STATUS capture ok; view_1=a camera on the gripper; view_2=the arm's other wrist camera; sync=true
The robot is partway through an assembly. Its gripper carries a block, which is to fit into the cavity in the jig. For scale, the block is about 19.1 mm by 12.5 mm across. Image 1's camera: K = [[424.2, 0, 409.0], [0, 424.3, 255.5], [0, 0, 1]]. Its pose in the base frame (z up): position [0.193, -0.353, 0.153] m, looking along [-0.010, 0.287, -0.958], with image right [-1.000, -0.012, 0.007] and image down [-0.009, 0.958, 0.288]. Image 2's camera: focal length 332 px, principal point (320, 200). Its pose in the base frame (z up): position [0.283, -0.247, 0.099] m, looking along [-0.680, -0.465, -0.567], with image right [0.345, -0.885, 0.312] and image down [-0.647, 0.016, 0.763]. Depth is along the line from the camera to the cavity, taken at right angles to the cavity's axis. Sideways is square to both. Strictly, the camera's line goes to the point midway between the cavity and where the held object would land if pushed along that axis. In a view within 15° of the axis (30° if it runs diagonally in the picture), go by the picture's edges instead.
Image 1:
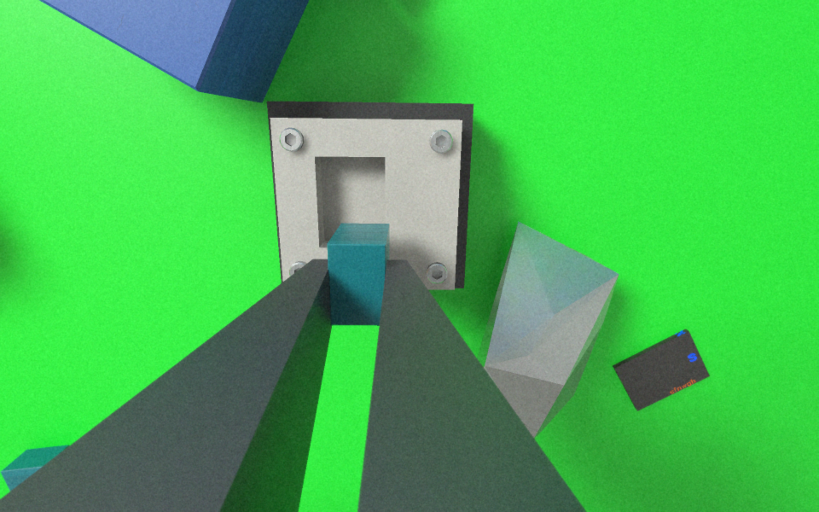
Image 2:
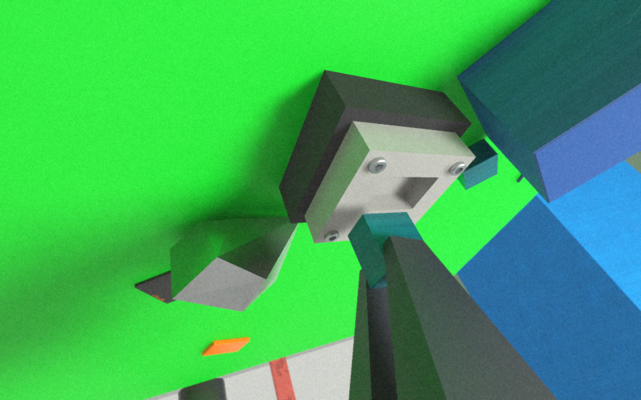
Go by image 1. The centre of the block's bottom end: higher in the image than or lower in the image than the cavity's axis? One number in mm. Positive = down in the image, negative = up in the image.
13
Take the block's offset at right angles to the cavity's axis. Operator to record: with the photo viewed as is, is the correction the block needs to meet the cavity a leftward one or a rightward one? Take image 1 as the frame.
Leftward
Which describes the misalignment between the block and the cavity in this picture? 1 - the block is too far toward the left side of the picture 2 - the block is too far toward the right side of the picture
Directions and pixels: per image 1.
2
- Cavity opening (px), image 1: (351, 203)
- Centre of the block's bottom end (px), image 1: (366, 258)
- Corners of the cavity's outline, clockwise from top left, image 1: (314, 156), (385, 157), (385, 248), (319, 247)
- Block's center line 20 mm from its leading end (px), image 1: (357, 284)
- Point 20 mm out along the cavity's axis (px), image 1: (340, 218)
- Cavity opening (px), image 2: (400, 194)
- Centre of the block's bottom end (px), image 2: (376, 223)
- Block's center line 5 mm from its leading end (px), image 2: (382, 234)
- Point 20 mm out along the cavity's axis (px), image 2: (425, 237)
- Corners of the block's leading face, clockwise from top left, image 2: (362, 213), (406, 211), (389, 231), (347, 235)
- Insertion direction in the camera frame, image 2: [-0.31, -0.76, 0.57]
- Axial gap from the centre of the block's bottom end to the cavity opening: 9 mm
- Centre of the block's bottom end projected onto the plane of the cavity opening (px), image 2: (366, 203)
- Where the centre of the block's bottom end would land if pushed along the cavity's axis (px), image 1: (369, 248)
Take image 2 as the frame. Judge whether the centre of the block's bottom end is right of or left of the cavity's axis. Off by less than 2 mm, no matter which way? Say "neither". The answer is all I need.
Left
